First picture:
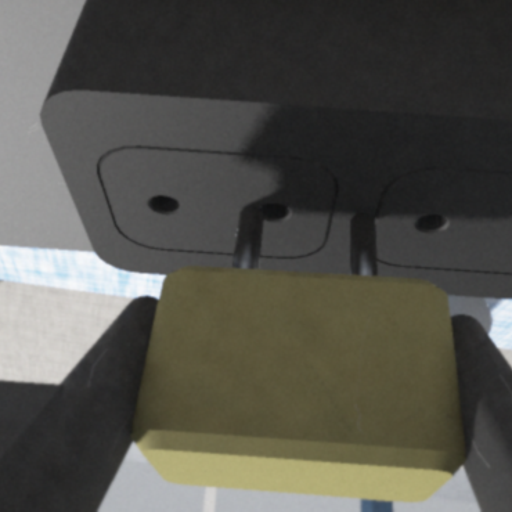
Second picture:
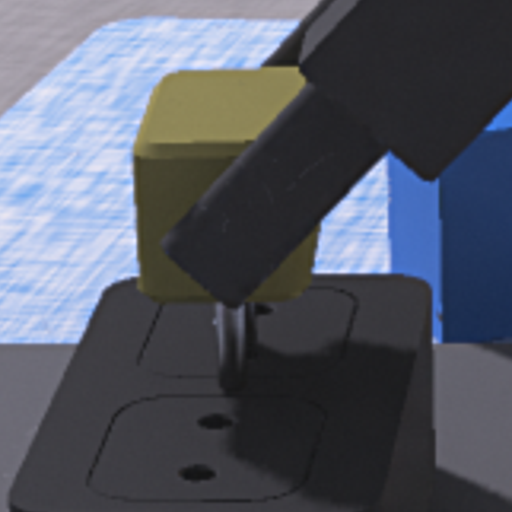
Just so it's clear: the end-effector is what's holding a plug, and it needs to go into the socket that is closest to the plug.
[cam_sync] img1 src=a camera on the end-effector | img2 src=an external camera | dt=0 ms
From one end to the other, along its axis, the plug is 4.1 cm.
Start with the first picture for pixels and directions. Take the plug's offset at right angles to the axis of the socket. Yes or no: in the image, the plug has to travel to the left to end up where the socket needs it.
Yes
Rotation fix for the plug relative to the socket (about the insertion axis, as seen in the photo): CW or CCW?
CW
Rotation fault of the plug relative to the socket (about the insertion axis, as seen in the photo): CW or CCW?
CCW
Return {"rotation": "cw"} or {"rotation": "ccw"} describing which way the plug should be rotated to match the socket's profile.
{"rotation": "cw"}
